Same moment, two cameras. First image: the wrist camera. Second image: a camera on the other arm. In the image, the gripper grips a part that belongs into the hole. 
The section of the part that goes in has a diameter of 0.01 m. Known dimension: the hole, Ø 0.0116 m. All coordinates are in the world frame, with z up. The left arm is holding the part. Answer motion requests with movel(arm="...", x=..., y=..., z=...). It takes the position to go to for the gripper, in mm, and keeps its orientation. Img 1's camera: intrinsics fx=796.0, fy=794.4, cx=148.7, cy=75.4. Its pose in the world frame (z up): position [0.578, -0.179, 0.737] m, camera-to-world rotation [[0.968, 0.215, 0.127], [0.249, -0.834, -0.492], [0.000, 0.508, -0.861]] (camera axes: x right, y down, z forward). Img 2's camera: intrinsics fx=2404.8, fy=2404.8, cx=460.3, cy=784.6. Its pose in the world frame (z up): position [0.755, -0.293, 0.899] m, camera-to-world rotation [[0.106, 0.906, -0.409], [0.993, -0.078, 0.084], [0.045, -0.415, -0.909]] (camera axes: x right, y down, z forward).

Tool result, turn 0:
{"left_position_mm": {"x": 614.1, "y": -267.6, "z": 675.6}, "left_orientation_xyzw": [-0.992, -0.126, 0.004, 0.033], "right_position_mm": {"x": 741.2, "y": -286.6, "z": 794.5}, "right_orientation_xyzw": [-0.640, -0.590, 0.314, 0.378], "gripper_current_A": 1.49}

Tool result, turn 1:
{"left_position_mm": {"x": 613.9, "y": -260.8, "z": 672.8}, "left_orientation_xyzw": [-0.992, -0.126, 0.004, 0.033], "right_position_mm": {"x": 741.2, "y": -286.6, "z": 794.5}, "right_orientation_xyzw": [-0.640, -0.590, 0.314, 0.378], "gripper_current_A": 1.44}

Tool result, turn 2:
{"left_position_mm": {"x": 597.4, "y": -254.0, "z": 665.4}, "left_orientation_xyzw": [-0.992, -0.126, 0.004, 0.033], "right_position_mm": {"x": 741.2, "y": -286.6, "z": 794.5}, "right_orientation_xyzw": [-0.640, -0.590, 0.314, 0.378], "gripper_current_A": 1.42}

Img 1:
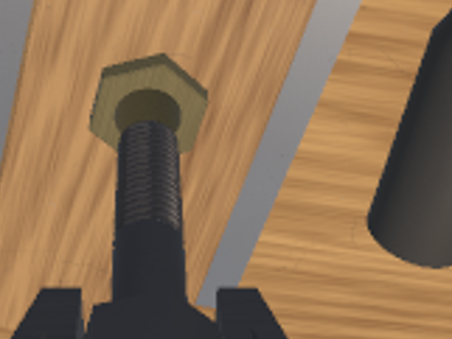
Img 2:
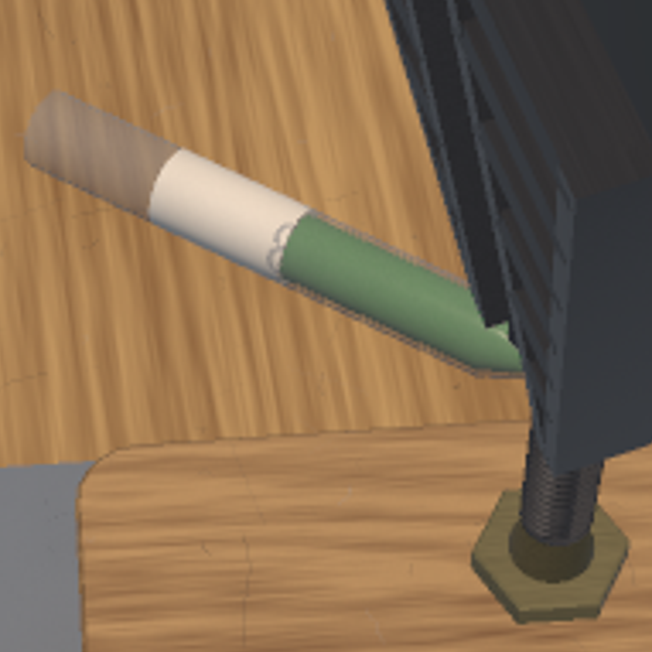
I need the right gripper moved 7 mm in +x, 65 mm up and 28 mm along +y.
movel(arm="right", x=748.2, y=-258.6, z=859.5)
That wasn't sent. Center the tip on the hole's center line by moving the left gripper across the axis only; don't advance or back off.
movel(arm="left", x=597.4, y=-254.0, z=665.4)
